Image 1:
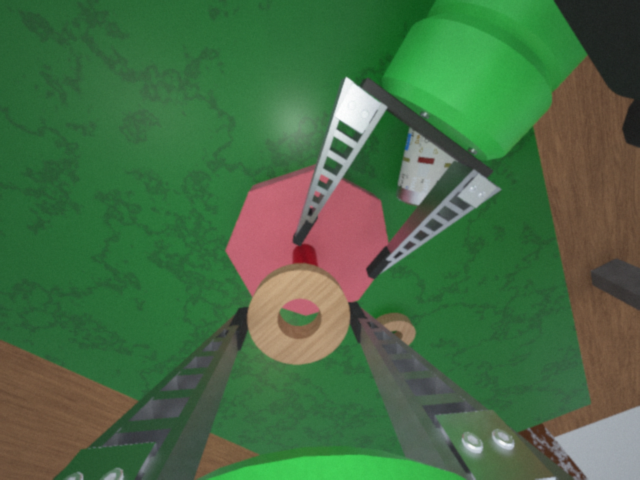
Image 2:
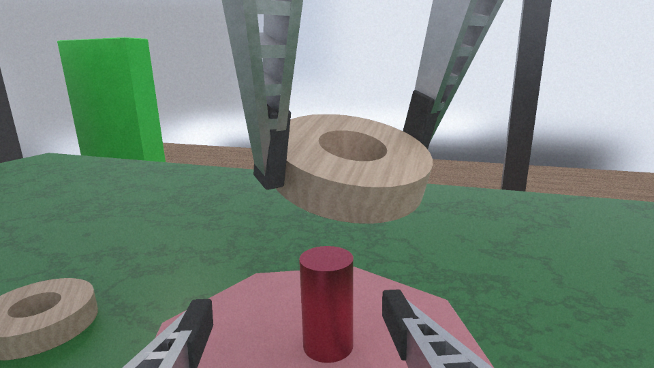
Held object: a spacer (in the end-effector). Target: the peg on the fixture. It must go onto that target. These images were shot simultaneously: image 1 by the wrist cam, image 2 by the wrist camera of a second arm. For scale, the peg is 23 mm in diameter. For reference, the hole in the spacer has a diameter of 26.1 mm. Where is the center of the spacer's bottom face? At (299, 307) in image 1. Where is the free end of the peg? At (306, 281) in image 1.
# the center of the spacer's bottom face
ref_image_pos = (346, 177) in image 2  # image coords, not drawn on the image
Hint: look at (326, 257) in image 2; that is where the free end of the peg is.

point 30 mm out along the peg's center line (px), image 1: (308, 308)
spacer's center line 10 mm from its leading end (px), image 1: (299, 315)
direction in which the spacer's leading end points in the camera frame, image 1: [-0.09, -0.19, 0.98]
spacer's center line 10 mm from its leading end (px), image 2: (351, 155)
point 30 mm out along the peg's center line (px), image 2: (324, 190)
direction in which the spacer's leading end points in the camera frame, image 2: [-0.14, 0.85, 0.51]
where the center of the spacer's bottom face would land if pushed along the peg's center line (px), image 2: (347, 259)
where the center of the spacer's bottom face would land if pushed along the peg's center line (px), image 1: (298, 275)
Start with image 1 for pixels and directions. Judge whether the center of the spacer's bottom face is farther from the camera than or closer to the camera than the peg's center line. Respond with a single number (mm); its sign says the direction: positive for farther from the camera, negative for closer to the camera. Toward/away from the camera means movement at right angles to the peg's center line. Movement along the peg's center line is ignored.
-6.7
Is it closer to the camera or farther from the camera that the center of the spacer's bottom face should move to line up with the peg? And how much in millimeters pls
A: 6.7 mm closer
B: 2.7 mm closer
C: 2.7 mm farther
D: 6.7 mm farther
D
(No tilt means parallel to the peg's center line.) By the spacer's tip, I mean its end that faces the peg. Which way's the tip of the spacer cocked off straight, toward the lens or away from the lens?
Away
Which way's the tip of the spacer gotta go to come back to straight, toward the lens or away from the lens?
Toward
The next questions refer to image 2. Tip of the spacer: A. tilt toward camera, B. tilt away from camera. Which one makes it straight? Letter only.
A
